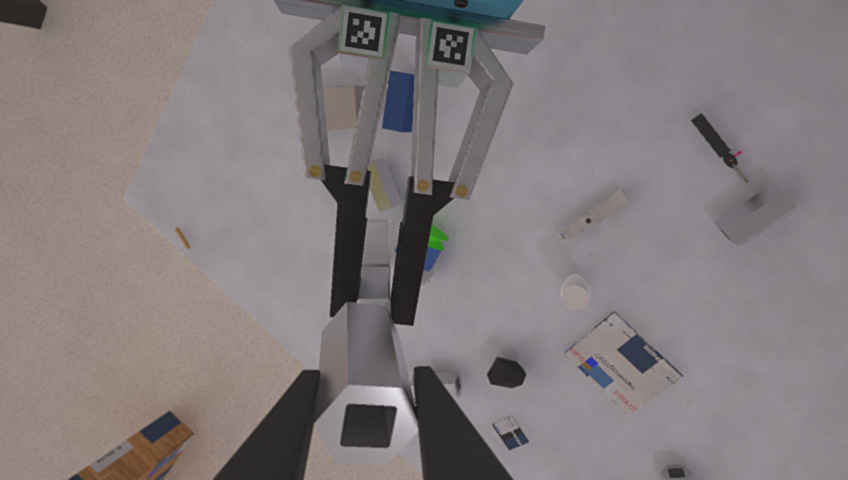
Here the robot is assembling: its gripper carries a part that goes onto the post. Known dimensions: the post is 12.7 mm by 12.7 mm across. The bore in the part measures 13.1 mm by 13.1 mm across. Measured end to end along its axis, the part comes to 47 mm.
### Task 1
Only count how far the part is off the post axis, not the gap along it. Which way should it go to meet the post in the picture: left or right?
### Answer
Right
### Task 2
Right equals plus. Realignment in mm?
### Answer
4.1 mm
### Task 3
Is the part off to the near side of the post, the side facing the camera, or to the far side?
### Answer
near
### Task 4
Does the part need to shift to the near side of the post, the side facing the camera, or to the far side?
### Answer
far
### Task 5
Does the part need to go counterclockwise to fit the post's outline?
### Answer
Yes
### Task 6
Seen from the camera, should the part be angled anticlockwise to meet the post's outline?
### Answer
Yes
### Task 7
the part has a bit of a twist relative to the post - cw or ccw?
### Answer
cw
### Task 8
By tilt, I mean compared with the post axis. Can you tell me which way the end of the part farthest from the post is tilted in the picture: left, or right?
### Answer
Right
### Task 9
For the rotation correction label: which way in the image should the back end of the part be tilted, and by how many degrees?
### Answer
Left, 4.4°
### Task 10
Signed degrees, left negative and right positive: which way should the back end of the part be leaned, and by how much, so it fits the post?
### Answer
-4.4°
